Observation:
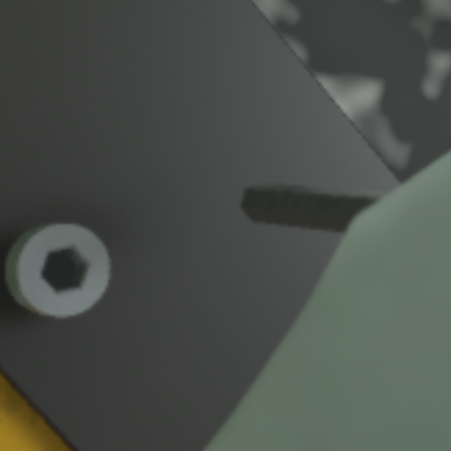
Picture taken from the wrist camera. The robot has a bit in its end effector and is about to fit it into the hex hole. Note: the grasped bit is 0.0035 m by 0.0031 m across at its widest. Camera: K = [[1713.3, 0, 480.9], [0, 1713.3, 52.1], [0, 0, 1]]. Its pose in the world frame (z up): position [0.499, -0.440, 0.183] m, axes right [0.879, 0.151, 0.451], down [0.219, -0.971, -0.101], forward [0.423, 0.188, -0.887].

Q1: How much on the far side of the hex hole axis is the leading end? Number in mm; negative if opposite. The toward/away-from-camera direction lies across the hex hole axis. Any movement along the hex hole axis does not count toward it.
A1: 15.3
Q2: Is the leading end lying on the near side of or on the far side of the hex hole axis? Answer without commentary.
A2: Far side
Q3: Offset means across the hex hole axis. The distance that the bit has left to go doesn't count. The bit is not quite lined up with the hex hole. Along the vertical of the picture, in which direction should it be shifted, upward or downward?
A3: Downward
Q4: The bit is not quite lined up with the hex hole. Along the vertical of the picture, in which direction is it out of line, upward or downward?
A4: Upward
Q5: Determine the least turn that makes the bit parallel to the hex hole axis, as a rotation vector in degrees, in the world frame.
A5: [-3, -2, 0]
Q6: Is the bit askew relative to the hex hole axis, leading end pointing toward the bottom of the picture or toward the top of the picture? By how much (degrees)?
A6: 3 deg up
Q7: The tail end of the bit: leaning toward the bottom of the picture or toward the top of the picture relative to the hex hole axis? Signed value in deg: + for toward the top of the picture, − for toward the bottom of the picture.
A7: -3
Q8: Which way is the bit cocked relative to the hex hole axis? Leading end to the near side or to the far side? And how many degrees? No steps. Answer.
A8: 1 deg to the near side
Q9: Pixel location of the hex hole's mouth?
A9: (64, 269)
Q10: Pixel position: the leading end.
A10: (257, 202)
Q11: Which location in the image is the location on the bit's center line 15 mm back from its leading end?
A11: (322, 208)
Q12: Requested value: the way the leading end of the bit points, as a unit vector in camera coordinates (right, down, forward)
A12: [-0.47, 0.04, 0.88]
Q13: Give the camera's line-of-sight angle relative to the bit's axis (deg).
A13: 21
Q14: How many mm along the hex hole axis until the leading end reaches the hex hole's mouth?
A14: Can't tell exactly from nearly end-on: about 0 to 16 mm. A side view would help.
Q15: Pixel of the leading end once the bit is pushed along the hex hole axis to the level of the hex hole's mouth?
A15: (230, 204)
